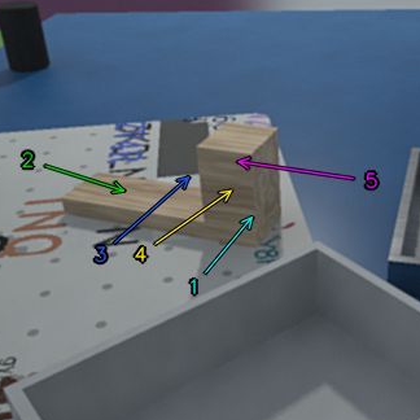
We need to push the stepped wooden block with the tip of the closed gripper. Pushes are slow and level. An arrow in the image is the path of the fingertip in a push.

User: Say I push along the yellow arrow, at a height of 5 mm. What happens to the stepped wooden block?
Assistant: It slides, and turns clockwise by about 55° (seen from above).
